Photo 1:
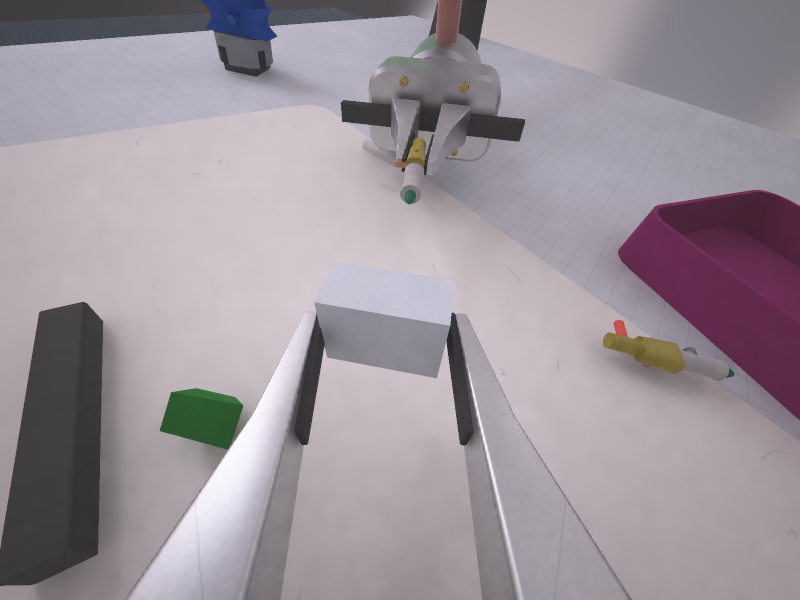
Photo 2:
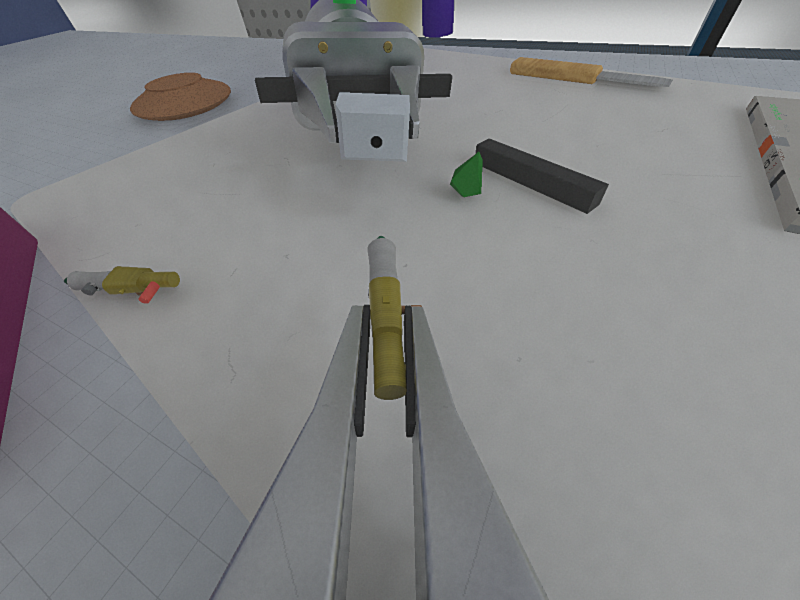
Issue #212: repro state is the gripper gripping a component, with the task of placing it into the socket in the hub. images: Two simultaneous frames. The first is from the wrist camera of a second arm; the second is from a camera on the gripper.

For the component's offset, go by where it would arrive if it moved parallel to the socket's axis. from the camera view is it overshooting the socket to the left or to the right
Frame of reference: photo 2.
to the right
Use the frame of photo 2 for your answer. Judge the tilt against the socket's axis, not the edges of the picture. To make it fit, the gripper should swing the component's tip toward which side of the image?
Right
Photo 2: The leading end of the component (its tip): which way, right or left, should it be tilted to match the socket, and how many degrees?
Right, 4°
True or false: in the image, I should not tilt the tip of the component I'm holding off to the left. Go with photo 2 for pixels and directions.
True
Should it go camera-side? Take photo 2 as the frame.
Yes.
